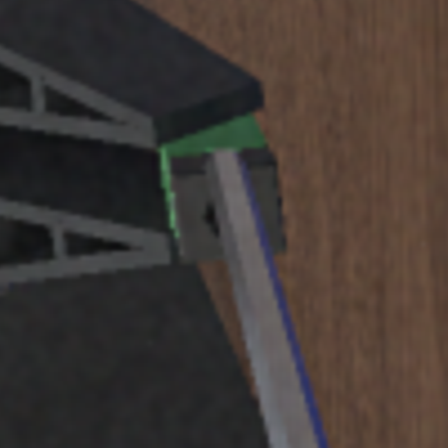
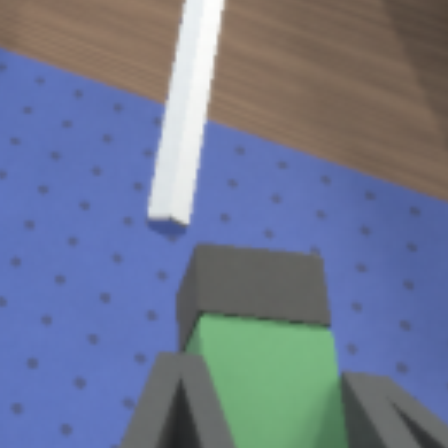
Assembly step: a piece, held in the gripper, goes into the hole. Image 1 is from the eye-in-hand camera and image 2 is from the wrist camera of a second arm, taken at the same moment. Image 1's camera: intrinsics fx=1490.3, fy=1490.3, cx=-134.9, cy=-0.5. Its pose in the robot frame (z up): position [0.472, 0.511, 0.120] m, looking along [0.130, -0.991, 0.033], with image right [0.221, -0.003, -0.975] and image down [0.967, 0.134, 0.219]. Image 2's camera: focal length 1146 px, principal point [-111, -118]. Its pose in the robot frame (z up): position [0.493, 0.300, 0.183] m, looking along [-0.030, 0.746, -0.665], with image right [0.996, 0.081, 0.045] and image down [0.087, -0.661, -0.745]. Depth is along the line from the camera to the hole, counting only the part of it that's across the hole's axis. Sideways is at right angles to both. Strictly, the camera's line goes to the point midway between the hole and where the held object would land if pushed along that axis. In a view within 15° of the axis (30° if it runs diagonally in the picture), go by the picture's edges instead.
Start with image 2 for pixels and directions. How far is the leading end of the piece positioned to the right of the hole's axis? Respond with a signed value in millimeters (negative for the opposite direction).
-6.6
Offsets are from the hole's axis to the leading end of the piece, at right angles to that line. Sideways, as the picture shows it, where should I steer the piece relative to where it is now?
Further right
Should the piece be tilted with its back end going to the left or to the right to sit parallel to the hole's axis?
Left
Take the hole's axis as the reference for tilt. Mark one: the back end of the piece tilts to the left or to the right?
right
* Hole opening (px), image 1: [229, 214]
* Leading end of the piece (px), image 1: [224, 164]
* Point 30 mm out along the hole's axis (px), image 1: [270, 329]
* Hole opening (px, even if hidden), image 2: [245, 273]
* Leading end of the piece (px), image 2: [165, 227]
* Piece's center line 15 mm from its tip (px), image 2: [189, 88]
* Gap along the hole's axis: 3.4 mm
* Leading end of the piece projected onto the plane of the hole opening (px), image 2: [167, 264]
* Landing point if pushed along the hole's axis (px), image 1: [220, 154]
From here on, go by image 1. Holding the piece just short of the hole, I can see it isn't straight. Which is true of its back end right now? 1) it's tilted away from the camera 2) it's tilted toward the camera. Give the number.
1
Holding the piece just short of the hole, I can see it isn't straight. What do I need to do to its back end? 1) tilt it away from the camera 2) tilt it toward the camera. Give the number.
2
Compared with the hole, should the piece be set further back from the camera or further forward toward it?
Further back
